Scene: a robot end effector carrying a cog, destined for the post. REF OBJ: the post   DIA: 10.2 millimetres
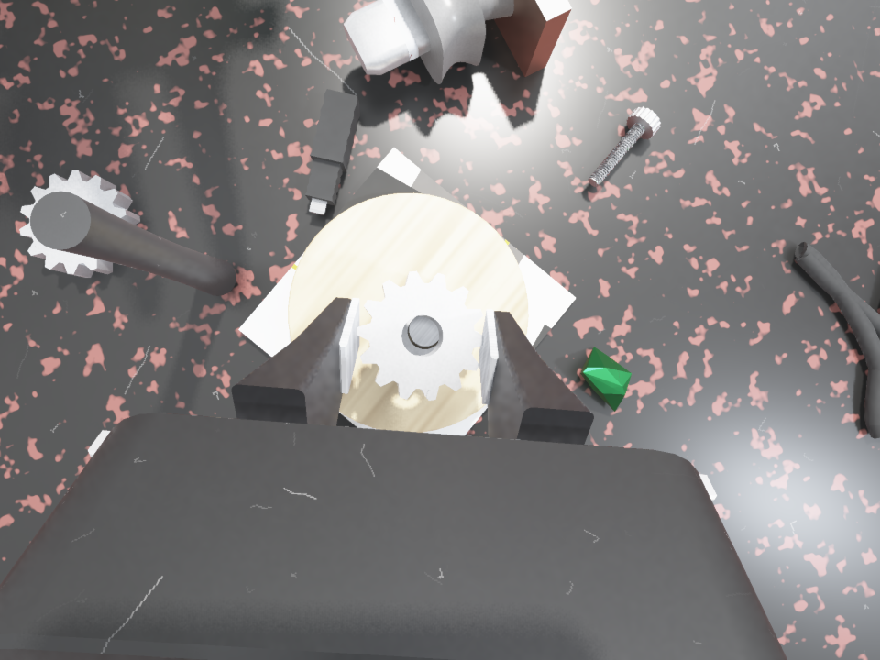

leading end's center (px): (419, 335)
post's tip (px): (425, 329)
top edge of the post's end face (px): (425, 313)
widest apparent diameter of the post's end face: 33 px
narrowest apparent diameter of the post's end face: 32 px
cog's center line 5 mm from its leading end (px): (421, 335)
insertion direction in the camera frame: [-0.04, 0.04, 1.00]
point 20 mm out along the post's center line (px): (426, 326)
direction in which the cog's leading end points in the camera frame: [-0.13, 0.01, 0.99]
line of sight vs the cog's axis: 5 degrees

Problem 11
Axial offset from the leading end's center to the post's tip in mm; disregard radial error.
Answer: Hard to tell when looking along the axis: roughly 0 to 15 mm. A side view would help.
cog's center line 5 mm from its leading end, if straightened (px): (419, 335)
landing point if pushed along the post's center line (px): (419, 336)

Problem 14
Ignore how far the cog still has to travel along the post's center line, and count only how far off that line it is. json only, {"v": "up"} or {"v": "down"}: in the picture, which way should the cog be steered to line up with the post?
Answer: {"v": "up"}

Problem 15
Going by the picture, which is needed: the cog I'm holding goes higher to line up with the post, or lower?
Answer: higher

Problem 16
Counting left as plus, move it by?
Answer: -1.9 mm

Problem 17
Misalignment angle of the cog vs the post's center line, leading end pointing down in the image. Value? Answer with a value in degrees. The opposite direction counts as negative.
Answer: -2
